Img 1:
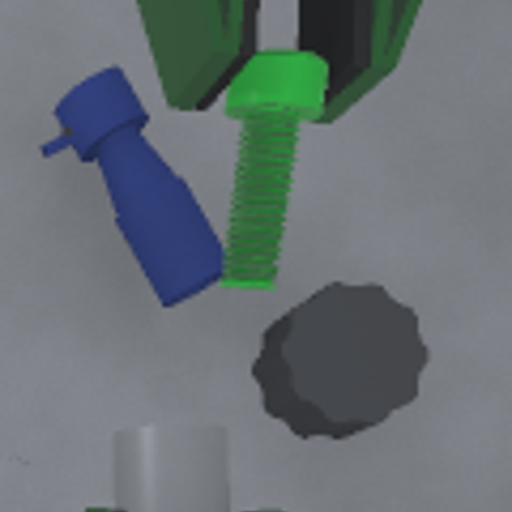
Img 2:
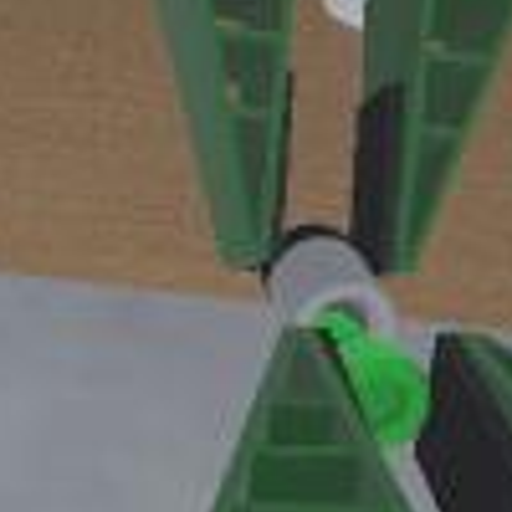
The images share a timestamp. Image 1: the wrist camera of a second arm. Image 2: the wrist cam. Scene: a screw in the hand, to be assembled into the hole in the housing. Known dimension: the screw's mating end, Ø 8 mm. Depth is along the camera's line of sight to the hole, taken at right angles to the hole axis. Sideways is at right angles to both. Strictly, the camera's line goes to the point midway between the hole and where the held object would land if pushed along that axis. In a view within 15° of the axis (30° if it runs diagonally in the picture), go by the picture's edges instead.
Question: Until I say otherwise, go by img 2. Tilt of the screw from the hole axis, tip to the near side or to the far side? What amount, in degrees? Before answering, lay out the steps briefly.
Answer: Tip at (329, 338)
20 mm back along its center line: (361, 379)
If it were straight, that would be at (370, 413)
The difference has a component of 31.3 px to the near side
At about 6.65 px/mm, that's 31.3 / 6.65 = 4.7 mm
Its rear end leans asin(4.7 / 20) = 14° that way, so its tip points to the far side
=> far side, 14 degrees
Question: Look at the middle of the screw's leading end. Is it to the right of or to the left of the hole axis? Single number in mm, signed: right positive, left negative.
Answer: -2.4
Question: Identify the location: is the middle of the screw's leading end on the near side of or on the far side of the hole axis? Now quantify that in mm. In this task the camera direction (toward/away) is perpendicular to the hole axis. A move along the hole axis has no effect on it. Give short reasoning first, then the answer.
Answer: Img 2: tip at (329, 338), hole at (344, 330)
Img 1: tip at (247, 287), hole at (169, 432)
Let g be the gap along the axis, d the offset away from img 2's camera, and s the offset to the right in img 2
s ≈ -2.4 mm
In img 2 it looks -0.1 mm out along the axis: 0.54 g + 0.84 d + 0.01 s = -0.1
In img 1 it looks 19.2 mm out along the axis: 0.99 g - 0.08 d + 0.11 s = 19.2
Solving: g = 18.7 mm, d = -12.1 mm
=> near side, 12.1 mm
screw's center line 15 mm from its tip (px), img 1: (263, 173)
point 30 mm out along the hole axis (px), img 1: (164, 225)
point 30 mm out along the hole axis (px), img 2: (403, 435)
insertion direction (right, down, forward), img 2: [-0.08, -0.49, 0.87]
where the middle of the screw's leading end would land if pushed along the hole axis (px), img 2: (297, 279)
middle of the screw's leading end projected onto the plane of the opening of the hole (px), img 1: (251, 422)
